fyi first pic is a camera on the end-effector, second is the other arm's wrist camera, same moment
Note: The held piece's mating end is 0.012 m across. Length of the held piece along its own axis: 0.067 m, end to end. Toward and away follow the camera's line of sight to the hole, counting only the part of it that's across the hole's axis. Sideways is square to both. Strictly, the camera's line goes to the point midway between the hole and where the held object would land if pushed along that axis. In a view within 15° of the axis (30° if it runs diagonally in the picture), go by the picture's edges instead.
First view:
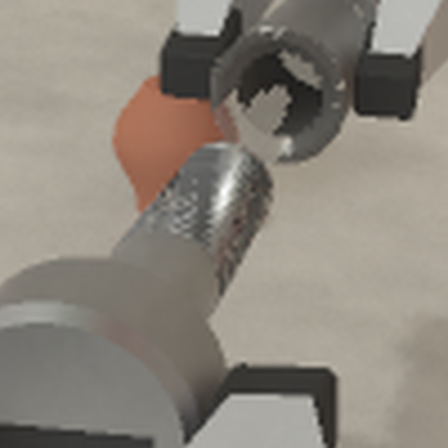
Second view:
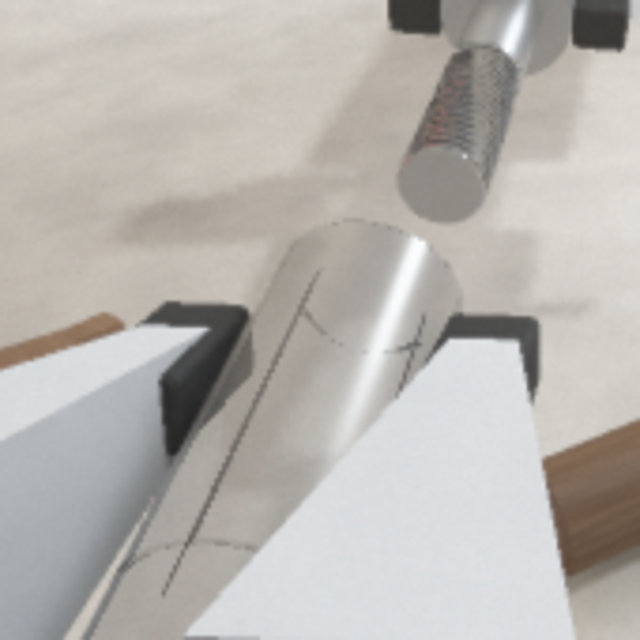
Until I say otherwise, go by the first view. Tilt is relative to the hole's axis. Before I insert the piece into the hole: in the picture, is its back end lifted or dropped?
Dropped
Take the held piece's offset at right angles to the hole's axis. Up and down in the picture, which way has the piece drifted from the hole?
Down
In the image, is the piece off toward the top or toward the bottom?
Bottom
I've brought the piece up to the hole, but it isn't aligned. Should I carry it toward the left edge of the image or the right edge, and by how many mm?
The right edge, 2 mm
